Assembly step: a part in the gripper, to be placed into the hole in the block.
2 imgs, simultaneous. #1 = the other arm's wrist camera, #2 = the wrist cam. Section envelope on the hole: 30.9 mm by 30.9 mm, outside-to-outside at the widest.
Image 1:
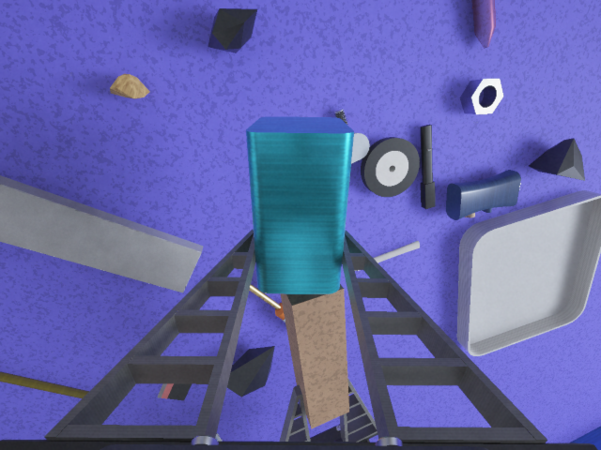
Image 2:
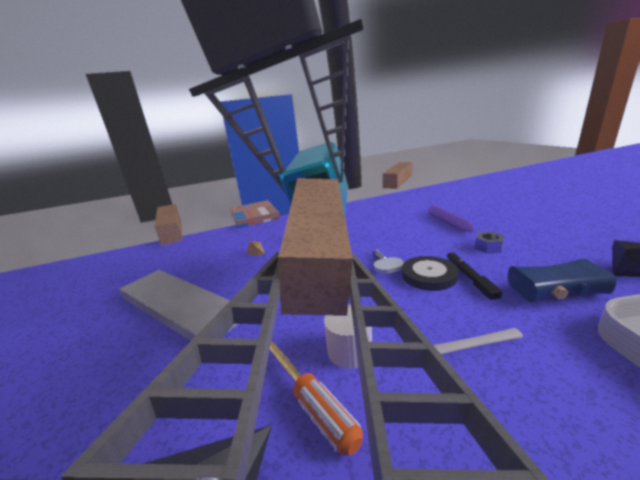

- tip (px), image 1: (308, 280)
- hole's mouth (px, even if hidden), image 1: (300, 268)
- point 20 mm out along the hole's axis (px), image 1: (299, 296)
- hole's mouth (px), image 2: (312, 195)
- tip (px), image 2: (317, 198)
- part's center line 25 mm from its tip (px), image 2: (316, 210)
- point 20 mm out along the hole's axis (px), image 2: (309, 205)
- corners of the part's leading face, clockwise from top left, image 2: (297, 178), (337, 179), (335, 216), (297, 215)
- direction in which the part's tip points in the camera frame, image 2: [0.00, -0.46, 0.89]
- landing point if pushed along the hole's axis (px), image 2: (318, 194)
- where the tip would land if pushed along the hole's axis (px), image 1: (308, 268)

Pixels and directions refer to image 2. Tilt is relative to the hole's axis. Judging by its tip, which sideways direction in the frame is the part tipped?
Left

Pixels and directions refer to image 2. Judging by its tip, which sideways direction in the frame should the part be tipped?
Right

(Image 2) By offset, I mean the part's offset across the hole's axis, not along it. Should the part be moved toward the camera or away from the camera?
away from the camera

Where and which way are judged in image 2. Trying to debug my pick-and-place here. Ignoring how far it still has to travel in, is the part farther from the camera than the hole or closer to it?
Closer

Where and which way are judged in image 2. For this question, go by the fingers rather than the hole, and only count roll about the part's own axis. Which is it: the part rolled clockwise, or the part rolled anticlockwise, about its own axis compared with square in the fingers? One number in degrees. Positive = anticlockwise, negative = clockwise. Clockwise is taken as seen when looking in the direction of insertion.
0

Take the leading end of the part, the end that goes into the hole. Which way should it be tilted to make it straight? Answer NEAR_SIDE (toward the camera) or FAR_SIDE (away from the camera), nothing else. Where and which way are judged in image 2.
NEAR_SIDE

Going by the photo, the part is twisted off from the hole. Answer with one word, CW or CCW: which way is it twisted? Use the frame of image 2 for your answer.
CW

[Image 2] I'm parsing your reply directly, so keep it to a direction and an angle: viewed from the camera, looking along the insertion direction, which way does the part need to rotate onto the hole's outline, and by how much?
counterclockwise 20°

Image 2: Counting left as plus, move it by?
4 mm

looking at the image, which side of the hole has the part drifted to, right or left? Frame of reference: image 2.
right

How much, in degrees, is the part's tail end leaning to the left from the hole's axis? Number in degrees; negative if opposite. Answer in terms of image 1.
-7
